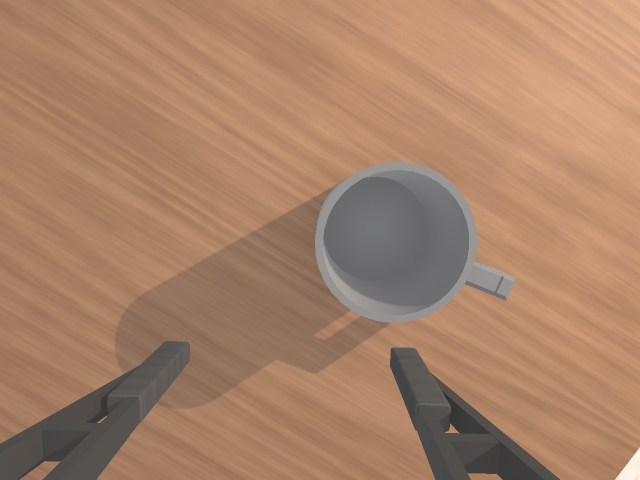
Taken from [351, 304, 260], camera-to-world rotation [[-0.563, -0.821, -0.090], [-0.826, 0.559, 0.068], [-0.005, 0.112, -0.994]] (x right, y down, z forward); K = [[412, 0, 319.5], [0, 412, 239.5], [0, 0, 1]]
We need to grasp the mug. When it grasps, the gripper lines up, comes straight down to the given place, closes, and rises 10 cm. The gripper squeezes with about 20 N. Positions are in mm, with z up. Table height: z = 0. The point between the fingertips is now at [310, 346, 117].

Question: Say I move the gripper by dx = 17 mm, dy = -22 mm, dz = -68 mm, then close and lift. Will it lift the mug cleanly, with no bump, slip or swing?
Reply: Yes.

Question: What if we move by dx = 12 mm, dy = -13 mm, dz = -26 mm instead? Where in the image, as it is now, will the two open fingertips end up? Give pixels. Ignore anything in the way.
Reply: [219, 288] and [390, 293]
